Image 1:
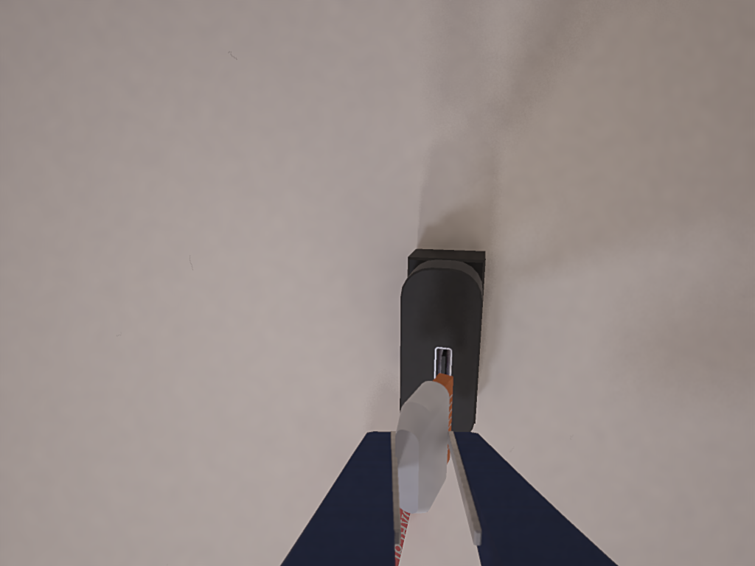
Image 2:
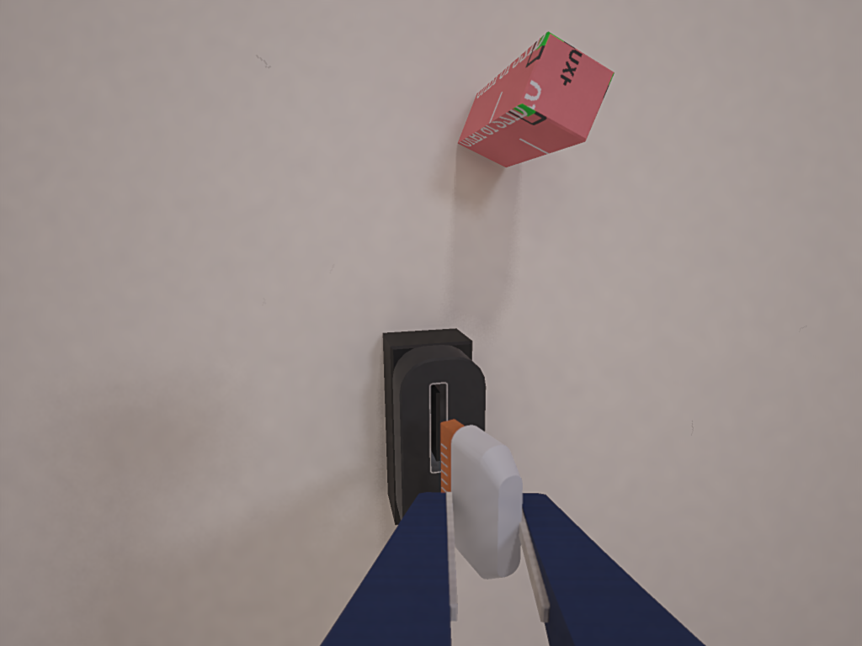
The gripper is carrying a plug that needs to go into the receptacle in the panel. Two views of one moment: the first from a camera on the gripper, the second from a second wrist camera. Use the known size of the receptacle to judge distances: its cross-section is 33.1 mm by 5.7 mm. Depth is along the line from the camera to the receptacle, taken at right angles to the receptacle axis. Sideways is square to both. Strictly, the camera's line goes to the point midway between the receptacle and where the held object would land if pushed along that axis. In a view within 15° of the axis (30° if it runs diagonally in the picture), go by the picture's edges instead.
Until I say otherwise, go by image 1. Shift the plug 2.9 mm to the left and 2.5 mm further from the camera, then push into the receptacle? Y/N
No. Swing the plug's rear end 15 degrees to the right and 3 degrees nearer to the camera, pivoting on its leading end. Then make that move, and slide it straight in.
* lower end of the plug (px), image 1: (444, 417)
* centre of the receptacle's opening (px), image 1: (442, 387)
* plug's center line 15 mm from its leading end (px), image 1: (427, 442)
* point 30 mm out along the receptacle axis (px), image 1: (432, 432)
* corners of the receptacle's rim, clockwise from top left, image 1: (436, 348), (450, 349), (447, 424), (433, 422)
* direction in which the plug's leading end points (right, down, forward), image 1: [0.51, -0.24, 0.83]
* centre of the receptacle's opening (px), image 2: (438, 428)
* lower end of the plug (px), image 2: (447, 471)
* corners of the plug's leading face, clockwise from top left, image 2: (440, 422), (454, 418), (455, 517), (441, 522)
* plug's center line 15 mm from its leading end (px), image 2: (476, 497)
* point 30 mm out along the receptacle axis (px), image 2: (464, 474)
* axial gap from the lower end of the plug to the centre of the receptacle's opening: 23.9 mm
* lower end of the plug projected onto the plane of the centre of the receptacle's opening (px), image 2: (429, 435)
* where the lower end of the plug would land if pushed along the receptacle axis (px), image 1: (450, 383)
